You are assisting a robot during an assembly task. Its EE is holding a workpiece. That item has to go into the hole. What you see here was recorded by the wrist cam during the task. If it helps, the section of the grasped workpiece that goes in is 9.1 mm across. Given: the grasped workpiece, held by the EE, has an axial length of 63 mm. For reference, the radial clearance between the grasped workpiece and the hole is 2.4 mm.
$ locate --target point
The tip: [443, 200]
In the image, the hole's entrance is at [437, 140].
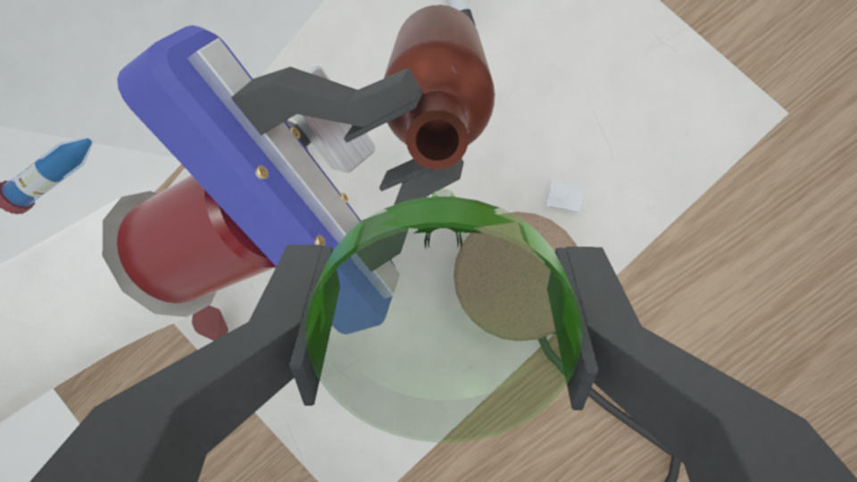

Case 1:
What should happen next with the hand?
Swing the workpiece's rear end 7° away from the camera, pivoting on its tip. Move the workpiece 1.8 mm left and 6.7 mm towards the camera. Then slide it straight in.

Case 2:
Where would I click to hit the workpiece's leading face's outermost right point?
[456, 200]

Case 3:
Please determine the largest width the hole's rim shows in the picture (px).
44

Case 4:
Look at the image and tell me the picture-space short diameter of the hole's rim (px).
41

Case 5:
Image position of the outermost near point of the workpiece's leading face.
[443, 188]

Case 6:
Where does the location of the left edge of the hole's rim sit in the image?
[415, 141]

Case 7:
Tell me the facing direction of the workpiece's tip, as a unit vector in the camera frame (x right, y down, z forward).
[0.03, -0.46, 0.89]

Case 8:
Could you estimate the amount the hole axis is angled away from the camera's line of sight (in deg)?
23

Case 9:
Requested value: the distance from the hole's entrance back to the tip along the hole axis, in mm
26.5

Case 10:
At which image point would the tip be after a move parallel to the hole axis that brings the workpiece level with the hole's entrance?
[443, 160]

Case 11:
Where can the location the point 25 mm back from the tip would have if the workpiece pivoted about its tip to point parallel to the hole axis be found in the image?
[444, 252]
